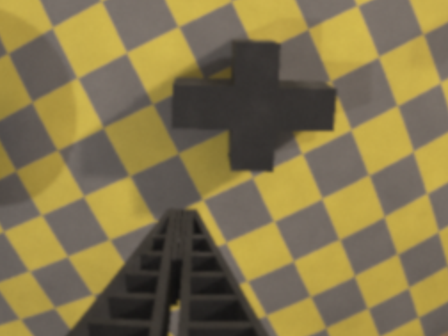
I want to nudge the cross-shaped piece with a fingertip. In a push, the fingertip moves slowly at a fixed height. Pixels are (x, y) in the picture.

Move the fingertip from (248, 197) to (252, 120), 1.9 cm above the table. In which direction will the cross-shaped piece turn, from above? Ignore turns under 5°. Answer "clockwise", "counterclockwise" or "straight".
straight
